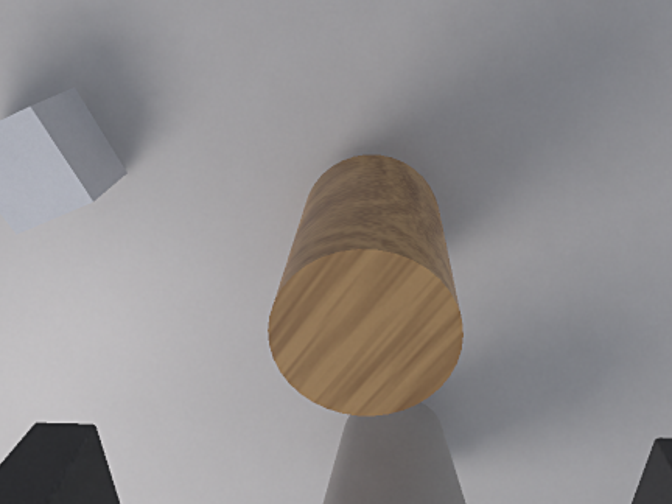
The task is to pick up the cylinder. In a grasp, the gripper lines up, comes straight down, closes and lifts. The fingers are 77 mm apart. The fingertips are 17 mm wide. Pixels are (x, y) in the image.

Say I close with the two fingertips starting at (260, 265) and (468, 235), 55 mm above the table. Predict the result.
It's held firmly, and lifts cleanly.
